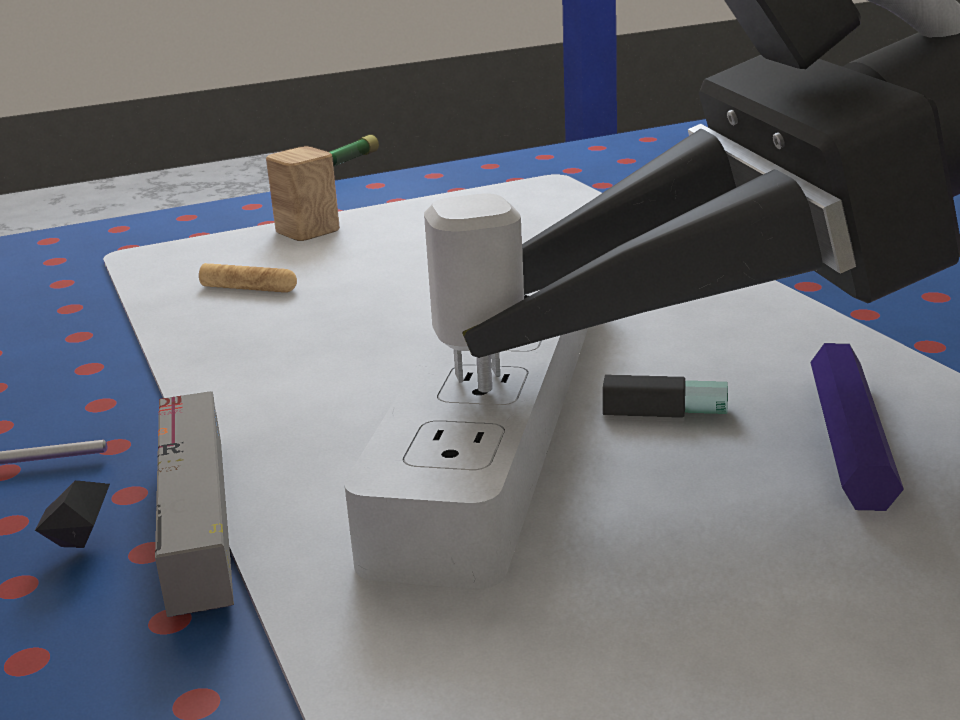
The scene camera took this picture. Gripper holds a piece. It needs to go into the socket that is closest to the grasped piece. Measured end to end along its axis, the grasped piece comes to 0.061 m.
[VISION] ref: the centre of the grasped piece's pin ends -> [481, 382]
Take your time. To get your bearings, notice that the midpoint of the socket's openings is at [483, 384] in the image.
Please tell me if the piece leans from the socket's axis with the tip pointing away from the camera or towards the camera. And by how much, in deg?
0°
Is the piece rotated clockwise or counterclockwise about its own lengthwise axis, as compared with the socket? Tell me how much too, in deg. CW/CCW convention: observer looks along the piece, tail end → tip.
counterclockwise, 25°
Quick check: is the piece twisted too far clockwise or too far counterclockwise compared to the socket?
counterclockwise
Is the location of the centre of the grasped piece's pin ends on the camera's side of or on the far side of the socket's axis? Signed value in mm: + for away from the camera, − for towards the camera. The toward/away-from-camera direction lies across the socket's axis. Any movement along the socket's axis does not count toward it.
-1.1
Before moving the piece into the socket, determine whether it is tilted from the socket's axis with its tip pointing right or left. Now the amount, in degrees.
0°
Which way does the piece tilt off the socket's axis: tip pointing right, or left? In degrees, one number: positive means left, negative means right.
0
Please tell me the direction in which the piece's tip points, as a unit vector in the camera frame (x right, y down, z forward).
[0.05, 0.91, 0.42]
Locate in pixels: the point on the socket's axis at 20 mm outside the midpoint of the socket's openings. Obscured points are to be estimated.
[480, 328]
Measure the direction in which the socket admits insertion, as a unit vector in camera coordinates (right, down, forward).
[0.05, 0.91, 0.42]
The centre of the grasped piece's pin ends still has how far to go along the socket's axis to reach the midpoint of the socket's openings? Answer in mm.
1.1 mm
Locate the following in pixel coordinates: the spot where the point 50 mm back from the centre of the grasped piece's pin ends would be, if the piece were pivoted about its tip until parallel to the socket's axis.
[472, 239]
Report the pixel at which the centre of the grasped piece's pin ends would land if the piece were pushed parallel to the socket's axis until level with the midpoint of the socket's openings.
[481, 385]
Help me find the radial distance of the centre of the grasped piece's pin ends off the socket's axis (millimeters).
1.3 mm
